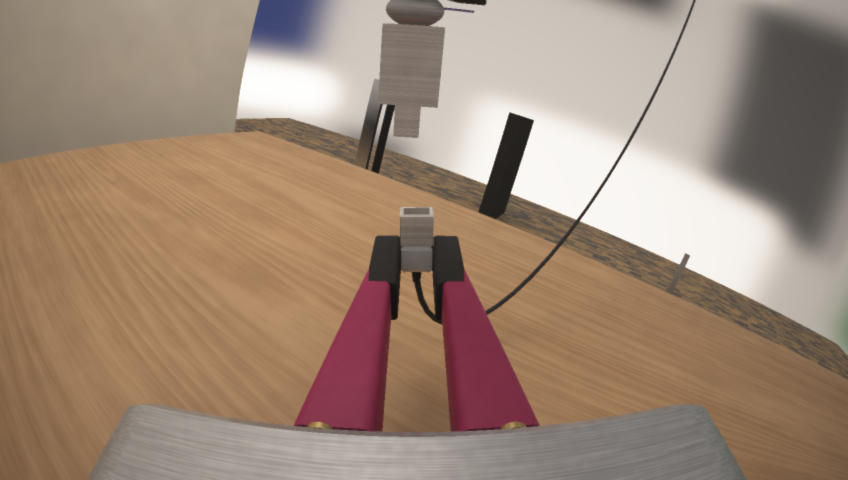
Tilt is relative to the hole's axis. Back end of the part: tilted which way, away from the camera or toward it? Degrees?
Toward the camera, 7°

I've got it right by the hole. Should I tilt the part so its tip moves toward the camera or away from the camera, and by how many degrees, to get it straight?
Tip toward the camera, 7°

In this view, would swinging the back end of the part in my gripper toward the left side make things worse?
No

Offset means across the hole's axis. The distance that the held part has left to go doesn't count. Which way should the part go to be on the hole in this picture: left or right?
right
